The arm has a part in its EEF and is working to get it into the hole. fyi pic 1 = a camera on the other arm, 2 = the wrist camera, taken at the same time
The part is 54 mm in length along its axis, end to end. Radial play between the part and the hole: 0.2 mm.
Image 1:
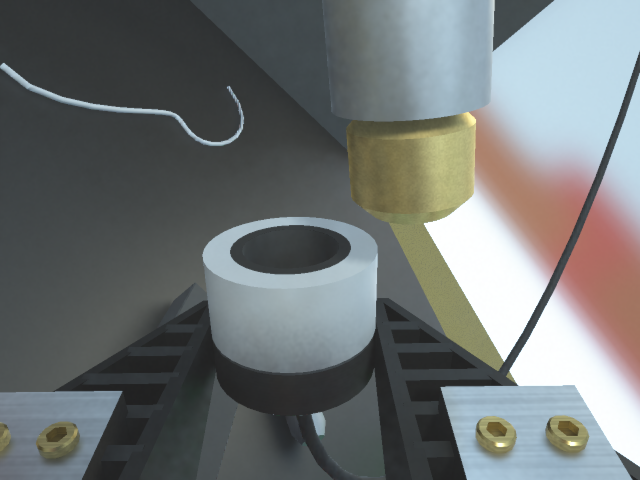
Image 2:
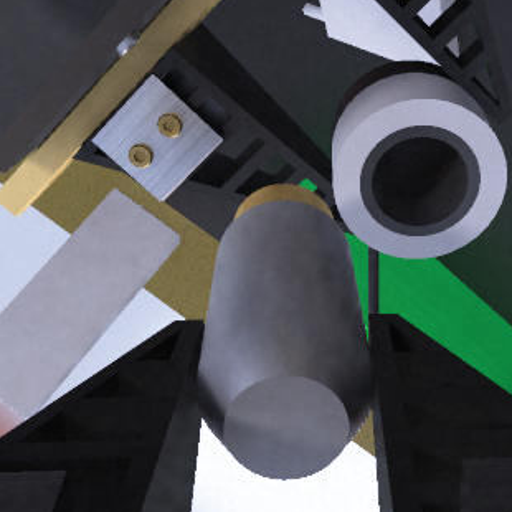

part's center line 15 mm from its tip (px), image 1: (408, 95)
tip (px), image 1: (411, 208)
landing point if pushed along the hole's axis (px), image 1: (407, 286)
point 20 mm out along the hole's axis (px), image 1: (285, 130)

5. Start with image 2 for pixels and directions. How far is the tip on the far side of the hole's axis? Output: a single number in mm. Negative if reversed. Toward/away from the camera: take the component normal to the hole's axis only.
0
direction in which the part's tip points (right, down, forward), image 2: [-0.06, -0.38, 0.92]
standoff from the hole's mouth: 12 mm

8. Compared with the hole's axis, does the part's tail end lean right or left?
right

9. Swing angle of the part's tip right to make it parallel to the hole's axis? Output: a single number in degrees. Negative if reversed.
2.8
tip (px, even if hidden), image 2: (283, 226)
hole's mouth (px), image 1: (290, 247)
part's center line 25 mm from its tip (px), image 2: (284, 298)

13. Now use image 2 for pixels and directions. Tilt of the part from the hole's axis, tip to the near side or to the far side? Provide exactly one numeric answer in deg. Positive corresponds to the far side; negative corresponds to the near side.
3.9

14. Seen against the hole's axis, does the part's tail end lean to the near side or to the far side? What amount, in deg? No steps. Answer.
3.9° to the near side
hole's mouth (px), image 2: (420, 182)
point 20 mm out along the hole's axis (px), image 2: (434, 235)
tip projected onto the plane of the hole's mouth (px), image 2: (286, 195)
